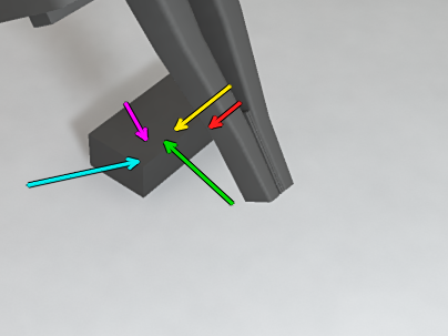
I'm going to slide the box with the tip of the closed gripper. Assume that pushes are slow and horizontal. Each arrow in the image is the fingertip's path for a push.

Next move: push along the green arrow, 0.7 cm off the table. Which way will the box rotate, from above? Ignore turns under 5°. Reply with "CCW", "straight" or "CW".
straight
